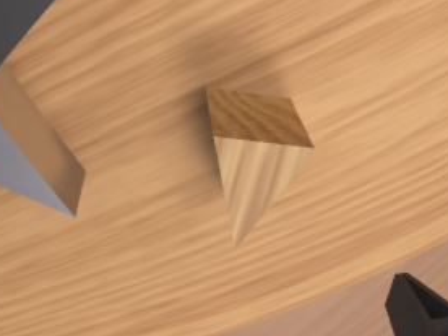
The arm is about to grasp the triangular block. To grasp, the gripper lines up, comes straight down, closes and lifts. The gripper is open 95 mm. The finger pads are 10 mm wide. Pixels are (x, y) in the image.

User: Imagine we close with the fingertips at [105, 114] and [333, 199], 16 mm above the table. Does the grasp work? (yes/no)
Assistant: yes
